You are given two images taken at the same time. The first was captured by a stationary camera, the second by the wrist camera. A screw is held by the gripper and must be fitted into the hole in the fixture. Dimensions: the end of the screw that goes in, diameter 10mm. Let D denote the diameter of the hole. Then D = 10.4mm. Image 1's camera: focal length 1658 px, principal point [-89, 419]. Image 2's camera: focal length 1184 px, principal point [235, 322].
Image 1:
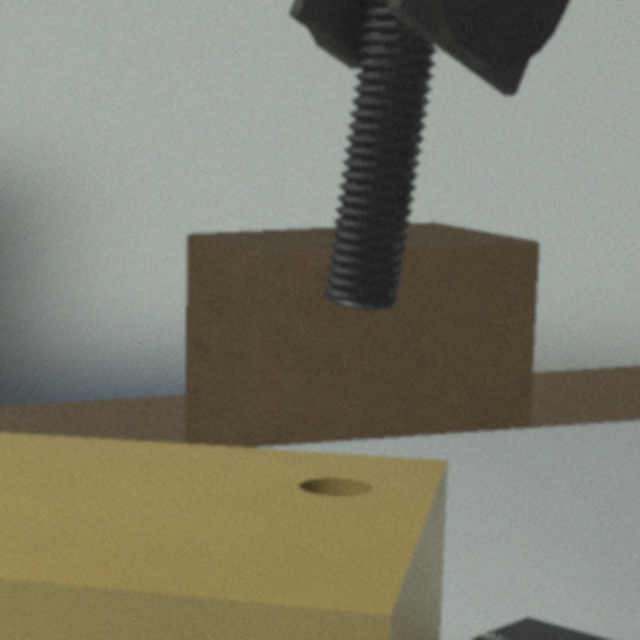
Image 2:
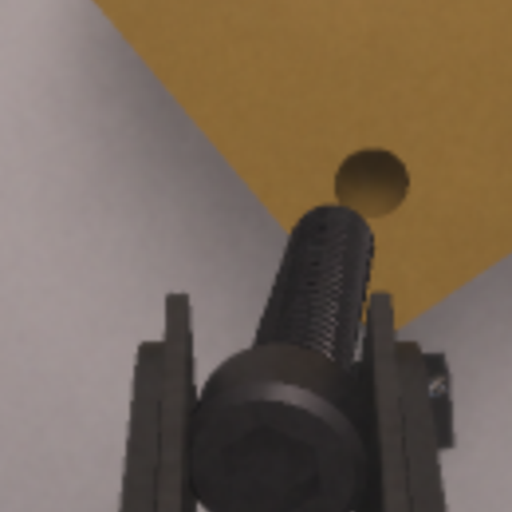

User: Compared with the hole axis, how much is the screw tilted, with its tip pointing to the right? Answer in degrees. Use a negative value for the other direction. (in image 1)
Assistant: -6.4
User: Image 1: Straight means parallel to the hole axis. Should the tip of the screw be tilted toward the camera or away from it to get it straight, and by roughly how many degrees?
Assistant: Toward the camera, 6.9°
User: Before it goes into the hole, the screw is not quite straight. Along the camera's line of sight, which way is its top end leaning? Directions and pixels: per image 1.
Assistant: Toward the camera
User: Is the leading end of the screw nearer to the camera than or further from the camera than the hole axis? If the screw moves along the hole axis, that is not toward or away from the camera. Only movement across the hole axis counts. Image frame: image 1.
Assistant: Nearer
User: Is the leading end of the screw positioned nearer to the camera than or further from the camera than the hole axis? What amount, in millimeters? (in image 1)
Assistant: Nearer, 7.4 mm
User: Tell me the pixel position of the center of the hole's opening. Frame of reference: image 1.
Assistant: [335, 487]
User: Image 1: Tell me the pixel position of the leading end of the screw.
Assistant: [360, 301]
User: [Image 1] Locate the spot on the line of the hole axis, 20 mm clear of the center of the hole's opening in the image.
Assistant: [339, 348]
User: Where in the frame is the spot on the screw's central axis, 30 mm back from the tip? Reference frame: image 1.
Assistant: [394, 76]
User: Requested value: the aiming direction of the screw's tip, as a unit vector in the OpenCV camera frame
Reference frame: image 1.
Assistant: [-0.05, 0.94, 0.35]
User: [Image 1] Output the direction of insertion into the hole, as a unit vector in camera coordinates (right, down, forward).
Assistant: [0.03, 0.98, 0.21]
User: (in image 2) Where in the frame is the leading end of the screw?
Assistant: [332, 241]
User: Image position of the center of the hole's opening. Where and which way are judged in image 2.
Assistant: [371, 183]
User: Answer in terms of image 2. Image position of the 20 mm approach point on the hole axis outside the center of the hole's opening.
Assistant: [385, 241]
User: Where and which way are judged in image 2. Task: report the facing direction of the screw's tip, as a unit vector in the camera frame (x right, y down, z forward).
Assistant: [0.18, -0.45, 0.88]
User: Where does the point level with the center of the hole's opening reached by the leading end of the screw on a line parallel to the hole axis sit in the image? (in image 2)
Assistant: [320, 160]
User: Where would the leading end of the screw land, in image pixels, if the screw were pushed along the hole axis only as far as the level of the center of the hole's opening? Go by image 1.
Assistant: [354, 501]
